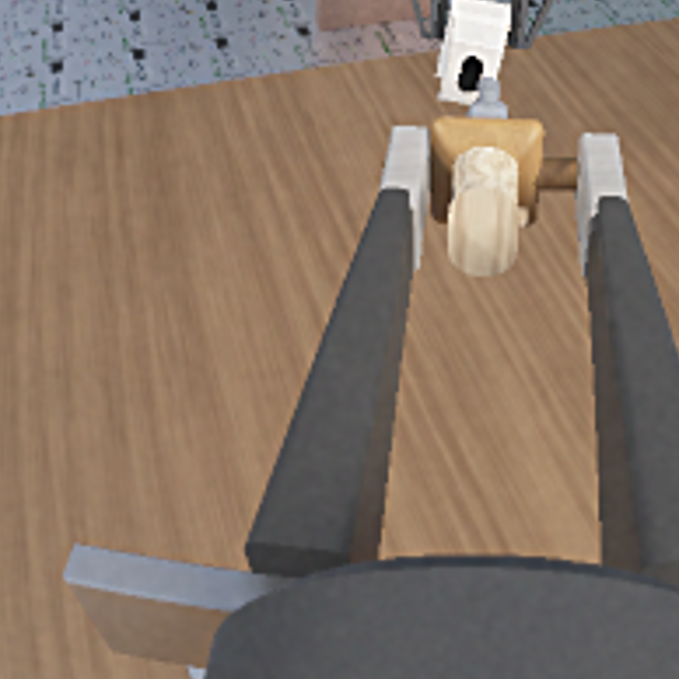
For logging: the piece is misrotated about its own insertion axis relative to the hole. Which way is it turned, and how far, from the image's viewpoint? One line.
counterclockwise 10 degrees
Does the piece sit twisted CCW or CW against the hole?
It sits twisted 10° CCW.
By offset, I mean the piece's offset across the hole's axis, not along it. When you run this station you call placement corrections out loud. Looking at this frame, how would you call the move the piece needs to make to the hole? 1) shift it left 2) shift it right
1
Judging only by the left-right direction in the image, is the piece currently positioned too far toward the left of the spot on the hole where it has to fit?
No
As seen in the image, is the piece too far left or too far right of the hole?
Too far right
